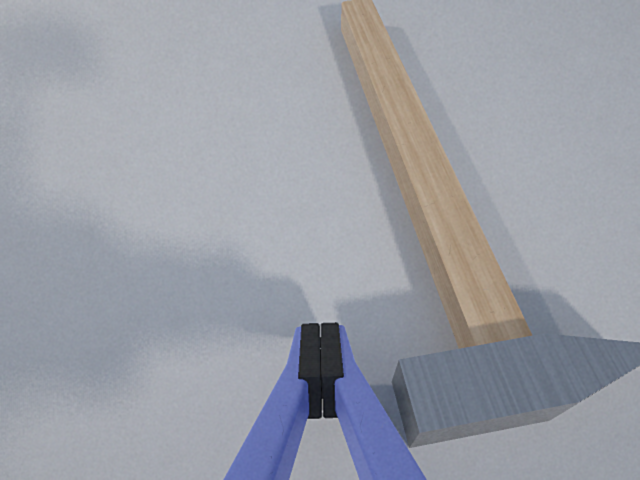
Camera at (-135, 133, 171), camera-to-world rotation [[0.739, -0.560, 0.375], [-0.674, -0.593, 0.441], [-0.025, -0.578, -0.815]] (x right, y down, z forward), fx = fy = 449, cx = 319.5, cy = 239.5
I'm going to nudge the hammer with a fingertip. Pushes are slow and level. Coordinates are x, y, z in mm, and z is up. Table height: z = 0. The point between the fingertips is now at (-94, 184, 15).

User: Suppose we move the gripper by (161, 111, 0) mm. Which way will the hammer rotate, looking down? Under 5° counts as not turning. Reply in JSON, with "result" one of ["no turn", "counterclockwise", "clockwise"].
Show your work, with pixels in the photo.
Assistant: The push goes from (320, 341) to (393, 45).
In the photo, it goes mostly up.
The center of mass is at (485, 331). Projected to the push's height, it's at (488, 327).
The push's line passes left of the center of mass.
Pushing up, left of the center of mass, turns it clockwise.
Answer: {"result": "clockwise"}
